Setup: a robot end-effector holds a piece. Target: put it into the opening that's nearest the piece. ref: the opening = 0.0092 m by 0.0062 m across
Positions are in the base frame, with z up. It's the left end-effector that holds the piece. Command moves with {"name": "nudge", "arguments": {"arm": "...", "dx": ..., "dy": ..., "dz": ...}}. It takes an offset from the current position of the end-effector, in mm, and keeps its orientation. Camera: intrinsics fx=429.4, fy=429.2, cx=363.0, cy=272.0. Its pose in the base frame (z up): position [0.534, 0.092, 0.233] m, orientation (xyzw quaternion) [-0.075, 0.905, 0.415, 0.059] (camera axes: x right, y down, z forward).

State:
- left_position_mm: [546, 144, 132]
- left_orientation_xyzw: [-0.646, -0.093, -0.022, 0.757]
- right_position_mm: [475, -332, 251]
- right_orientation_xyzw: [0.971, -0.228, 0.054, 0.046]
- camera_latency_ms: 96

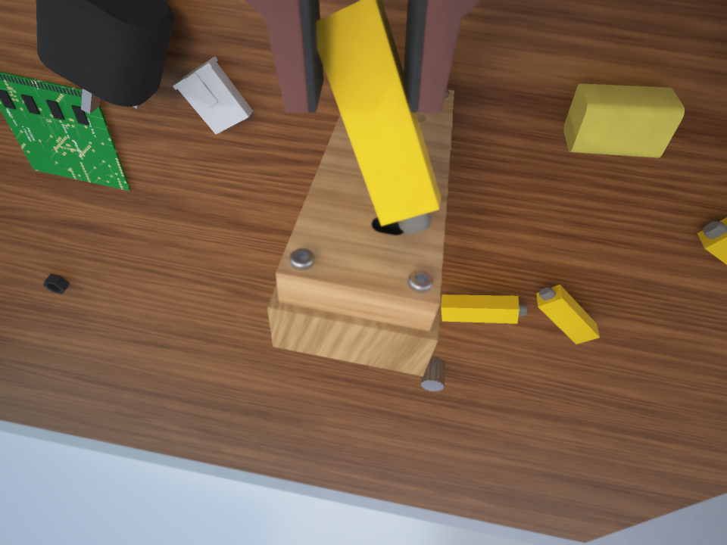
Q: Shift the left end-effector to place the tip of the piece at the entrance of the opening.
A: {"name": "nudge", "arguments": {"arm": "left", "dx": 8, "dy": 4, "dz": -4}}
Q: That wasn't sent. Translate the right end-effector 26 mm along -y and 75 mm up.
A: {"name": "nudge", "arguments": {"arm": "right", "dx": 0, "dy": -26, "dz": 75}}
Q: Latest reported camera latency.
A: 96 ms
